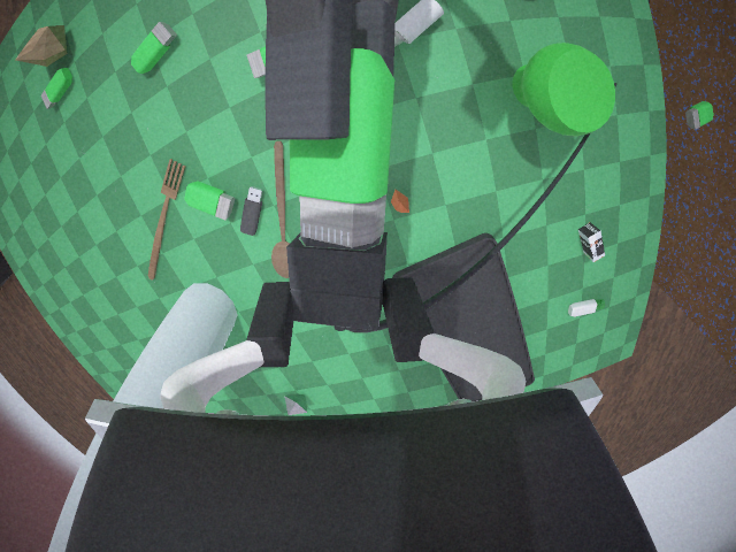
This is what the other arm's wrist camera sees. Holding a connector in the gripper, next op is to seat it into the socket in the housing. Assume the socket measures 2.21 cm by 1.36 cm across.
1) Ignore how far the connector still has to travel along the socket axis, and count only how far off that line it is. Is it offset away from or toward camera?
Toward

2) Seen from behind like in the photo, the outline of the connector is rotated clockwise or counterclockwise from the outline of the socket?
clockwise
